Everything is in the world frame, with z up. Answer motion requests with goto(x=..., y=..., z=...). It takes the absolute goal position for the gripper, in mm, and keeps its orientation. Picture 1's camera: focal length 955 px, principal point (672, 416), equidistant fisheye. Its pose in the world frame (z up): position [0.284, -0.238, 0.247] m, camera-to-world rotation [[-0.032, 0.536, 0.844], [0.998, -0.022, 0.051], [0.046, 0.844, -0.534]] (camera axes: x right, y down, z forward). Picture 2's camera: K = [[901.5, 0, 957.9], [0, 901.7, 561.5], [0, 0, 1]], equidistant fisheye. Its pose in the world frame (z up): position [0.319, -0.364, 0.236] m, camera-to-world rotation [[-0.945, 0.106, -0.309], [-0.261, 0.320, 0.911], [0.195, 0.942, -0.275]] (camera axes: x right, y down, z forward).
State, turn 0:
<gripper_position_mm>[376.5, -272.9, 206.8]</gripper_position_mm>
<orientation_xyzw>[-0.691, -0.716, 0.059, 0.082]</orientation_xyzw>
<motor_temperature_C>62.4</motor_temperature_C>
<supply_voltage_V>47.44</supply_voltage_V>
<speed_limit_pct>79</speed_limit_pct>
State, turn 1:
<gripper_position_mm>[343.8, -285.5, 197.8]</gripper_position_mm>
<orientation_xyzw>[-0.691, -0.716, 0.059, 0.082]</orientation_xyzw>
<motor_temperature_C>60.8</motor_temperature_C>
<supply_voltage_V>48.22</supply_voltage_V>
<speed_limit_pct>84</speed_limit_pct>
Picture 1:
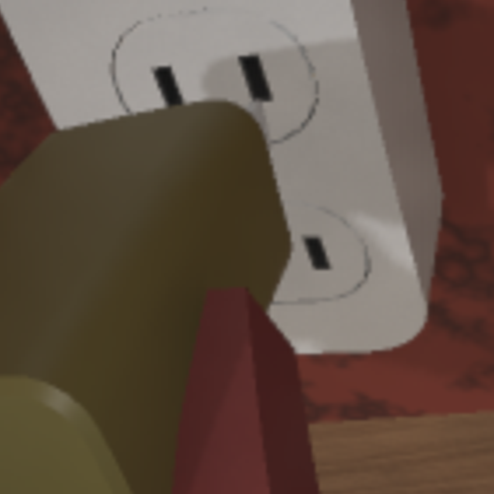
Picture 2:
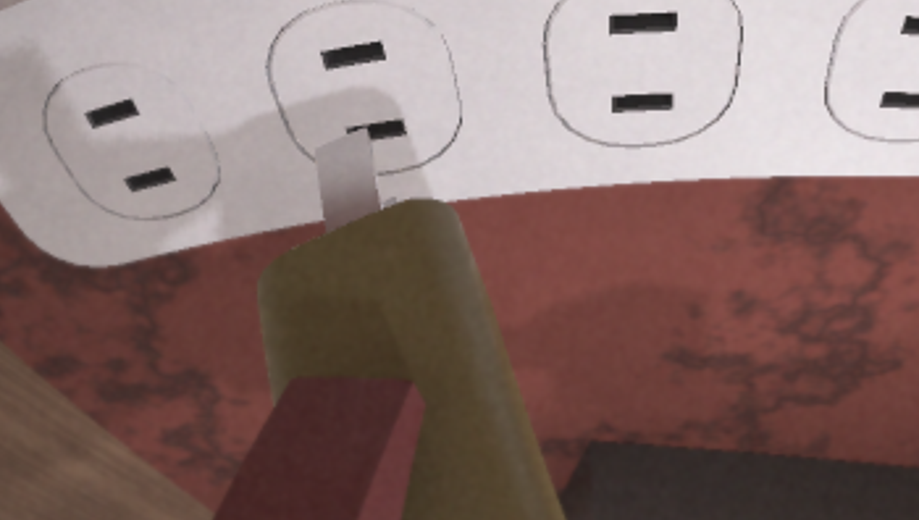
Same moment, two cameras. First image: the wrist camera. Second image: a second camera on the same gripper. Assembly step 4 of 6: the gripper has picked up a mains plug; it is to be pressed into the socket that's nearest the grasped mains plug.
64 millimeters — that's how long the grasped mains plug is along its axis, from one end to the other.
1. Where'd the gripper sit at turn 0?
[376.5, -272.9, 206.8]

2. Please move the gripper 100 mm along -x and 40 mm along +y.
goto(x=243.8, y=-245.5, z=197.8)
